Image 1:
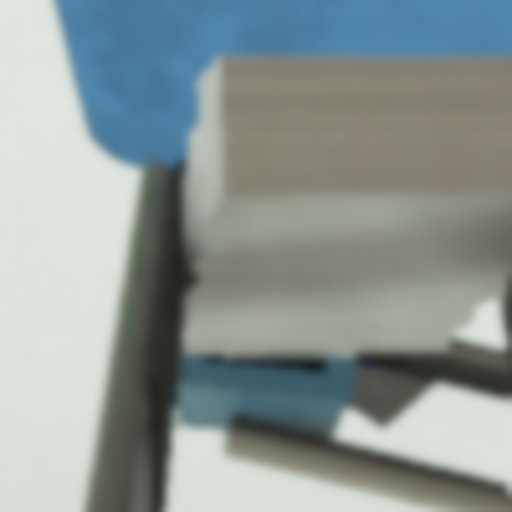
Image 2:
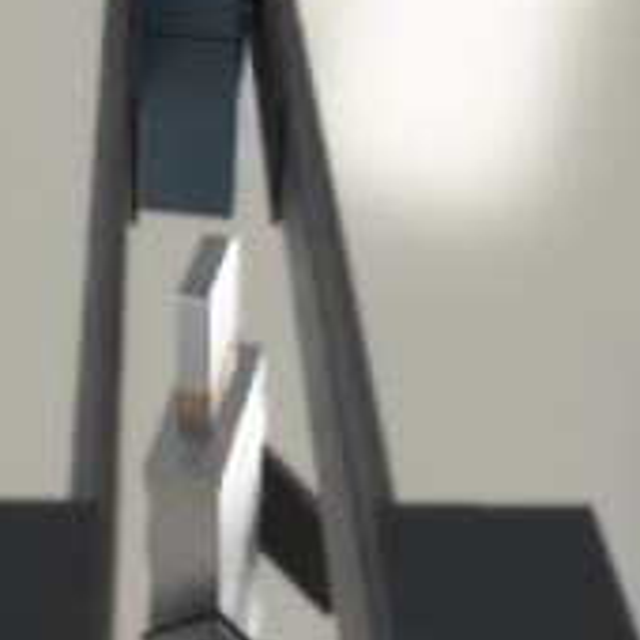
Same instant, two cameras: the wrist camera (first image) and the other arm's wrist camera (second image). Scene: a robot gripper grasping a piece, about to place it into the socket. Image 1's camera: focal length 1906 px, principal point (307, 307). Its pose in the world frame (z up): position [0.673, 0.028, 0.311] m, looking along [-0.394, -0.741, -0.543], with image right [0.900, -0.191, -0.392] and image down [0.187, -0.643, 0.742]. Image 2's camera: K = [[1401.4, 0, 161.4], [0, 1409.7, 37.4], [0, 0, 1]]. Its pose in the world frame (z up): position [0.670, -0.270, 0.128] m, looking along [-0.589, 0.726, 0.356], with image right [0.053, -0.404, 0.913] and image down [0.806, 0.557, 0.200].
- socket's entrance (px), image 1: (268, 346)
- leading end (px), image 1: (287, 337)
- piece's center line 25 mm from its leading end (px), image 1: (311, 294)
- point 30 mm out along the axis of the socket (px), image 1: (278, 287)
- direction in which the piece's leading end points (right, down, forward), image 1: [-0.10, 0.18, 0.98]
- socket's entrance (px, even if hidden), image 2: (196, 163)
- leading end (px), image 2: (206, 265)
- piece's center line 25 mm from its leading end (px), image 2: (207, 417)
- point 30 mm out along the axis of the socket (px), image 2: (192, 347)
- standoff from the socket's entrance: 14.3 mm
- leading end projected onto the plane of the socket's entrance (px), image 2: (209, 173)
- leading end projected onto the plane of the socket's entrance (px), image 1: (282, 362)
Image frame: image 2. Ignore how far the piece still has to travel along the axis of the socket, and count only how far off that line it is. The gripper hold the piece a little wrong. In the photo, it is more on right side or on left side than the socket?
Right side
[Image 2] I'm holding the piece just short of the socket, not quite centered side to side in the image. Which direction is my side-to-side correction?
Leftward.
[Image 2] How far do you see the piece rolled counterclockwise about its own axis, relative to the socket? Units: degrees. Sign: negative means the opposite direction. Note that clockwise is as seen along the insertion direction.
7
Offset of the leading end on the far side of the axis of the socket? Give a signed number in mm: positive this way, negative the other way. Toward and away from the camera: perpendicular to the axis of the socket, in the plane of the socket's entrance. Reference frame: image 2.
-1.9
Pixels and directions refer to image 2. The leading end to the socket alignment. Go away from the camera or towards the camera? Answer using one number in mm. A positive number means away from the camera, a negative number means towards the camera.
1.9
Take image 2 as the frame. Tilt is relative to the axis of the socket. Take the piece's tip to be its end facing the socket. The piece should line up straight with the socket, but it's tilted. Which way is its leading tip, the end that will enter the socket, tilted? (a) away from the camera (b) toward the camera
a
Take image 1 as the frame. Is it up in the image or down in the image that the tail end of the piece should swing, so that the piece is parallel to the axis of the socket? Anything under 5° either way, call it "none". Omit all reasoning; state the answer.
none
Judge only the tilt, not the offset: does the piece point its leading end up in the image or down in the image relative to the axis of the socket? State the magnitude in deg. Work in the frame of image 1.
2° up
